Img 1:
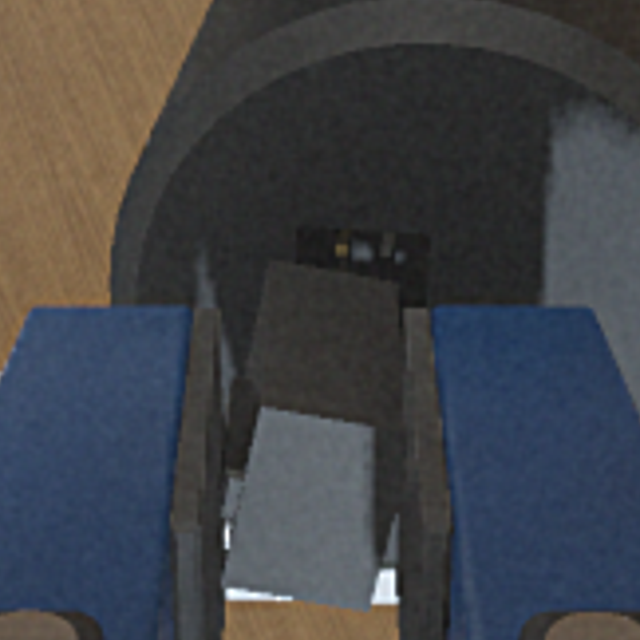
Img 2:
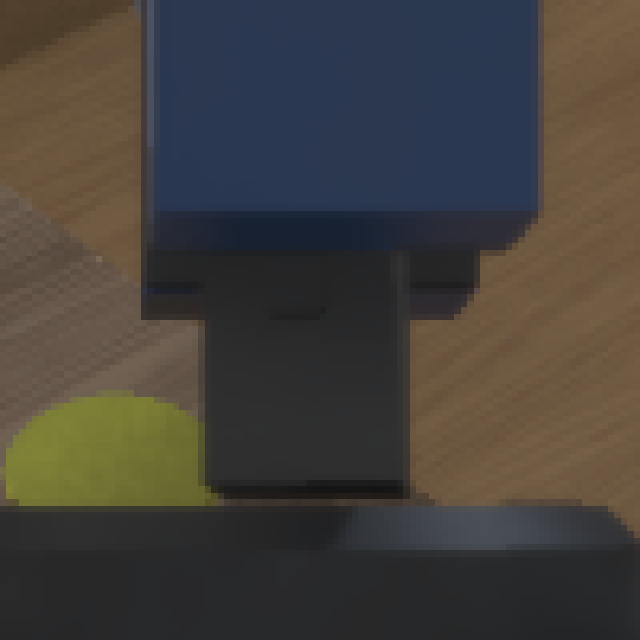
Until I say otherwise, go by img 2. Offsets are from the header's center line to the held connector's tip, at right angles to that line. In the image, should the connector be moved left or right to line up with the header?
Left
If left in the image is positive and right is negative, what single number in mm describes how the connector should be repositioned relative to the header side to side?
+2.6 mm
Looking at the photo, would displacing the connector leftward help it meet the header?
Yes
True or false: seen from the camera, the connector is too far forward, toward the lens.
True
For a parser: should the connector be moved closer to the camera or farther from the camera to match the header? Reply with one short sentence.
It should be moved farther from the camera.
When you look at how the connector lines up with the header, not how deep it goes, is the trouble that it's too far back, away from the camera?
No
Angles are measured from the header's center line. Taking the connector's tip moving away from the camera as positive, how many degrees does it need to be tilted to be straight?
6°
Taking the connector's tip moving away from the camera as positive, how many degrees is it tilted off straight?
-6°
